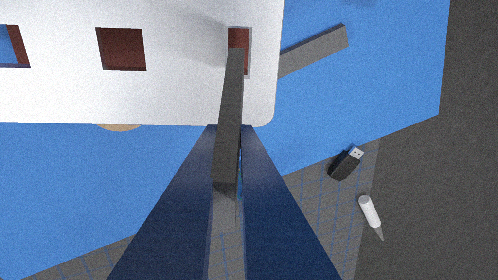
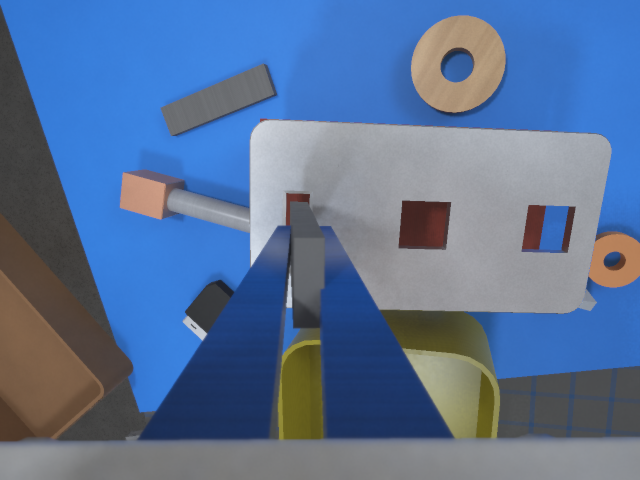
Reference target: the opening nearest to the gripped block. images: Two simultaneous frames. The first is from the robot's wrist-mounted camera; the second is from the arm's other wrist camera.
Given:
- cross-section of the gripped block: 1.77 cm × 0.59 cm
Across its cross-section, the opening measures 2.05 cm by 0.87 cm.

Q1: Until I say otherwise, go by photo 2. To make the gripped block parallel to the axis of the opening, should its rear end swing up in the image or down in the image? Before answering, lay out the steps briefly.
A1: Tip at (298, 227)
50 mm back along its center line: (304, 259)
If it were straight, that would be at (293, 273)
The difference has a component of 13.8 px up in the image
At about 4.09 px/mm, that's 13.8 / 4.09 = 3.4 mm
Its rear end leans asin(3.4 / 50) = 4° that way, so its tip points down in the image
Answer: Down

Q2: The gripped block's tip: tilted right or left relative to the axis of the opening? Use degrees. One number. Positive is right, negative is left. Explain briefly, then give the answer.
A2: Tip at (298, 227)
50 mm back along its center line: (304, 259)
If it were straight, that would be at (293, 273)
The difference has a component of 10.9 px right
At about 4.29 px/mm, that's 10.9 / 4.29 = 2.5 mm
Its rear end leans asin(2.5 / 50) = 3° that way, so its tip points left
Answer: -3

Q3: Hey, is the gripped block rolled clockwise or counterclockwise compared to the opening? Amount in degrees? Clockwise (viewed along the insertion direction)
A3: 1° counterclockwise

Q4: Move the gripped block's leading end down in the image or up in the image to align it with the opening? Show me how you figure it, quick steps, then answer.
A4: Tip at (298, 227), opening at (297, 221)
Gap along the axis ≈ 14.2 mm
Pushed straight in, it lands at (299, 219)
Its miss has a component of 2.2 px up in the image
Scale that way ≈ 2.66 px/mm
Offset = 2.2 / 2.66 = 0.8 mm
Answer: Down
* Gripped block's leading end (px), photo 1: (236, 69)
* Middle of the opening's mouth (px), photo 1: (238, 53)
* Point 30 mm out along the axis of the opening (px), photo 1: (238, 85)
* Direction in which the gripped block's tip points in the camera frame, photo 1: [0.02, -0.62, 0.79]
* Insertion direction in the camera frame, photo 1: [-0.03, -0.56, 0.83]
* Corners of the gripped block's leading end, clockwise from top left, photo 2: (289, 201), (307, 201), (306, 253), (289, 253)
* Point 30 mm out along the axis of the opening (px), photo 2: (294, 241)
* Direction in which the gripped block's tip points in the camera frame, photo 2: [-0.09, -0.18, 0.98]
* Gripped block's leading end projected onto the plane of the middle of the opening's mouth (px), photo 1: (236, 55)
